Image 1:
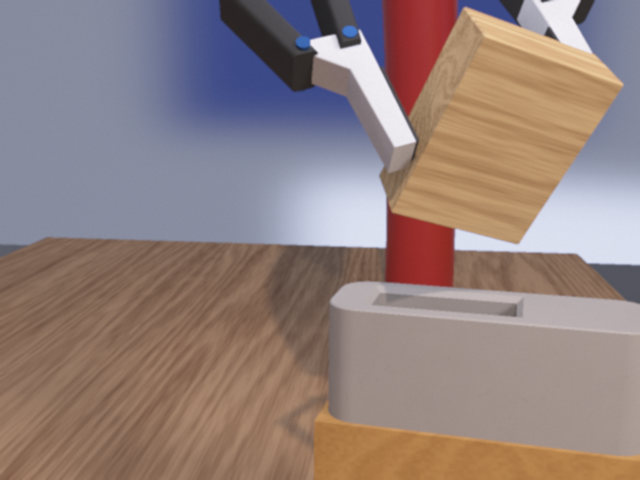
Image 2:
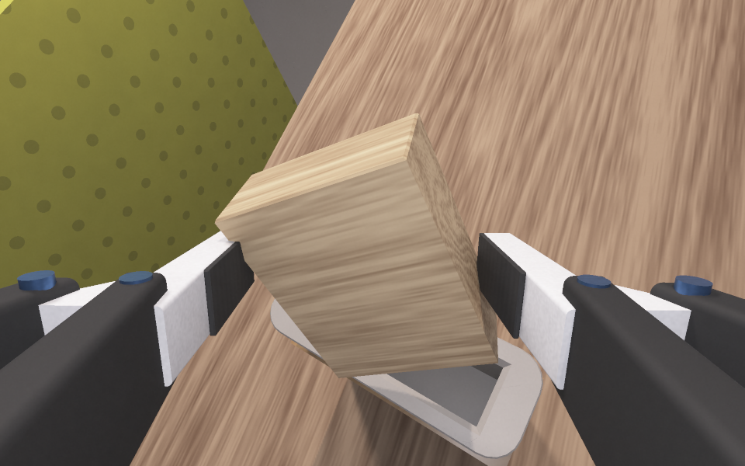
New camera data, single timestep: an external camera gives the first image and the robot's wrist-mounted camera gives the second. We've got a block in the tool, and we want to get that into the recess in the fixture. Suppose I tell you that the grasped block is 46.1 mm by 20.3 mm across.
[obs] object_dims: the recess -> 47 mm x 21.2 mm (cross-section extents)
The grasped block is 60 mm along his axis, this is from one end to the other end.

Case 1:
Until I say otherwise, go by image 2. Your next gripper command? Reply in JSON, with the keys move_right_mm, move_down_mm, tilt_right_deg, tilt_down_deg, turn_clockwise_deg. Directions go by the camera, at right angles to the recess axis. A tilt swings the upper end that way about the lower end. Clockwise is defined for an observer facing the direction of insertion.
{"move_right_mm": -0.1, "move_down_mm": 0.2, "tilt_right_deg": 14, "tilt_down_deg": 27, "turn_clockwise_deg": 28}

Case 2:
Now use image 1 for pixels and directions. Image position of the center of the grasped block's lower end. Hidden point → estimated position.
(448,211)

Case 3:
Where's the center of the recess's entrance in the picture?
(444,300)

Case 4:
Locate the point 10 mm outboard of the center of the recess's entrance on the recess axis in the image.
(445,271)

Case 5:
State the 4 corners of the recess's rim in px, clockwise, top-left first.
(380,287), (517,297), (516,315), (368,303)

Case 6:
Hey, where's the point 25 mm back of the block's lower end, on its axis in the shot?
(484,147)

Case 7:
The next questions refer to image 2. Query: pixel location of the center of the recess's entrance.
(426,360)

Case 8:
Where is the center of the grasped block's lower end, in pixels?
(416,341)

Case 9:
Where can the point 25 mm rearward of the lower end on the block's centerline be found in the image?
(380,281)

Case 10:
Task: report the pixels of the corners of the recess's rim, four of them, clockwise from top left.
(383,305), (503,366), (476,426), (355,355)

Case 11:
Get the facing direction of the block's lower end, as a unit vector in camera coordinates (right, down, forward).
[0.43, 0.75, 0.50]

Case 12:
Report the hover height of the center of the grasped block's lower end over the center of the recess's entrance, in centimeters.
3.00

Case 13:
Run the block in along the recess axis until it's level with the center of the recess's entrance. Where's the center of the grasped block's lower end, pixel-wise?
(426,360)

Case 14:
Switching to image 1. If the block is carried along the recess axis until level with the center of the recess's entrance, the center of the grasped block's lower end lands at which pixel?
(444,300)
